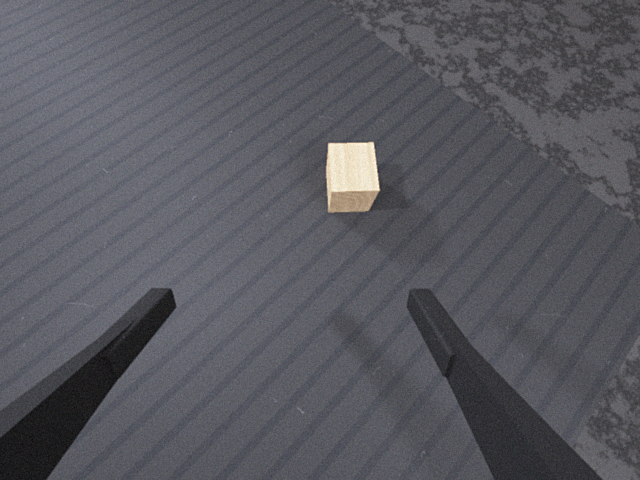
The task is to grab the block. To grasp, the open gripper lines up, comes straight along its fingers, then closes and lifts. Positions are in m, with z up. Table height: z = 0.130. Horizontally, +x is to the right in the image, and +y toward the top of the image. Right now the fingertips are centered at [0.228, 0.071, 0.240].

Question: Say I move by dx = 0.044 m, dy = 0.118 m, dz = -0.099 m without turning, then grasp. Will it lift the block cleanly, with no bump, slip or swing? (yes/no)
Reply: yes

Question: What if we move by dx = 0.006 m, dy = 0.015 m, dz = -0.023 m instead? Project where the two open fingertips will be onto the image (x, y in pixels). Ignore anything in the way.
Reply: [213, 272] and [400, 273]

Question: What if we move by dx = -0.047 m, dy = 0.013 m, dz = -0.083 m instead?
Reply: [175, 287] and [308, 287]

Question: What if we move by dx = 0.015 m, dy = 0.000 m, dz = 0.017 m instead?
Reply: [192, 295] and [462, 295]

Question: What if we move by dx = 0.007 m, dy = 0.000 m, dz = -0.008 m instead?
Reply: [198, 299] and [415, 299]

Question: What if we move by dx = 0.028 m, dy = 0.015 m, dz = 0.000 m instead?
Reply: [240, 265] and [462, 265]

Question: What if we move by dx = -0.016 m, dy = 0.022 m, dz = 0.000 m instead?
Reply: [148, 249] and [369, 250]

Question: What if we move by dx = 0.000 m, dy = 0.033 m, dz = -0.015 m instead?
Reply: [200, 236] and [391, 237]

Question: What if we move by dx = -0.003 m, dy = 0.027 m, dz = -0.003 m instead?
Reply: [181, 241] and [393, 242]
